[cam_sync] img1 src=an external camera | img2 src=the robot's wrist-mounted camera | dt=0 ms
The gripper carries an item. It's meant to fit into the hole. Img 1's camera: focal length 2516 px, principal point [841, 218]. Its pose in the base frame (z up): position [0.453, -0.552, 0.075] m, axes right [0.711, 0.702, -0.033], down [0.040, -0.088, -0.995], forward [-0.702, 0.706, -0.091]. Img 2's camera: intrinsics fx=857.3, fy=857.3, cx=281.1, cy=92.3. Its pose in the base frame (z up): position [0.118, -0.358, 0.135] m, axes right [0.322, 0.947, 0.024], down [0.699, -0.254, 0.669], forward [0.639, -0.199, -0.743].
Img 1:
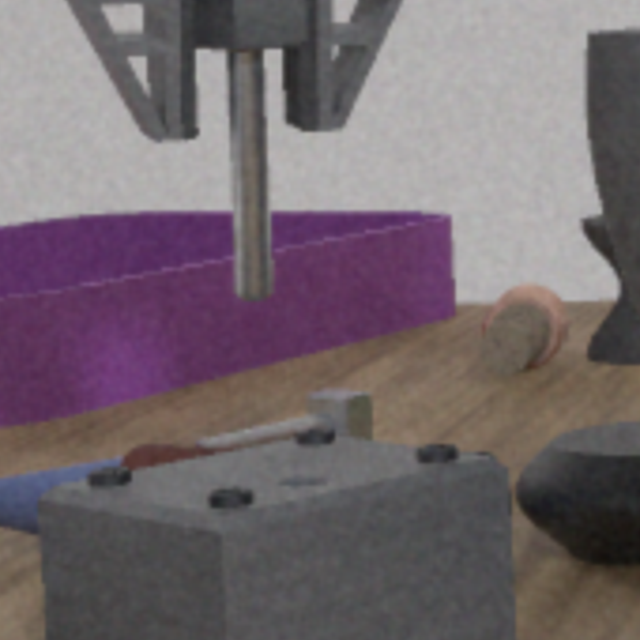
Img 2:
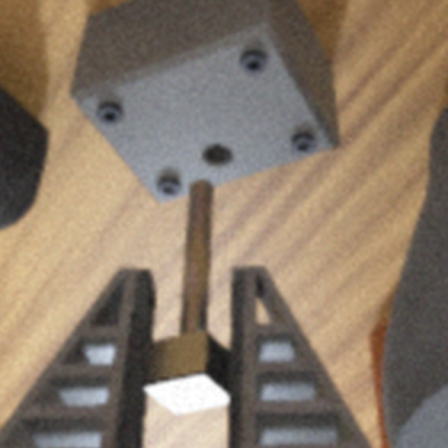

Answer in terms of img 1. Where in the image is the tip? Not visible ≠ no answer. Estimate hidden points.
[254, 298]

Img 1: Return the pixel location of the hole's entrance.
[304, 481]

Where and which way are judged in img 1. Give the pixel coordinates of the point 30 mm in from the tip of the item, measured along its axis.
[244, 28]

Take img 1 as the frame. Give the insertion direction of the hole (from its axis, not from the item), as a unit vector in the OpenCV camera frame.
[0.03, 1.00, 0.09]

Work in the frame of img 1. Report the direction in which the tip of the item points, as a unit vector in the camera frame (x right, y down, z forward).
[0.00, 0.98, 0.18]

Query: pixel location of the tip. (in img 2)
[201, 184]

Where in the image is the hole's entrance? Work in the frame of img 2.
[217, 156]

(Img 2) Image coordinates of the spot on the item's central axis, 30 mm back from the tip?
[191, 361]

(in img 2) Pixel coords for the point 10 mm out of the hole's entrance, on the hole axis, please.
[215, 196]

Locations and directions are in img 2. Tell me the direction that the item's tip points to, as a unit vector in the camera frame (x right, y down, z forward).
[-0.02, -0.73, 0.68]

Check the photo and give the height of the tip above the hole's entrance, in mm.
18.6 mm

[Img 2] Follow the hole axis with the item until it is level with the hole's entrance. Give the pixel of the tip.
[206, 105]

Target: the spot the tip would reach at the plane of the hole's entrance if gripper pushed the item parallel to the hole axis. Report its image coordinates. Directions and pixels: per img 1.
[264, 463]

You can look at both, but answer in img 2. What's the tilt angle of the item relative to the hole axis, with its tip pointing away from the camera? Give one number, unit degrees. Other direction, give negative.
-5

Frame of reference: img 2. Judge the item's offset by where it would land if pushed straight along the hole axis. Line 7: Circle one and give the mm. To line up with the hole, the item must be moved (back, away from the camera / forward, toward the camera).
Back, away from the camera, 12.8 mm

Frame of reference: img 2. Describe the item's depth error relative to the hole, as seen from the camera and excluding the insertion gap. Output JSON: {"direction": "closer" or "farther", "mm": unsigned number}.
{"direction": "closer", "mm": 12.8}

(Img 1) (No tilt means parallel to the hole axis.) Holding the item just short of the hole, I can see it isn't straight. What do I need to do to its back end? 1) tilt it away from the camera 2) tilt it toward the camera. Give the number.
1

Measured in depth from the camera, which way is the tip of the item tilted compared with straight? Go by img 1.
Away from the camera
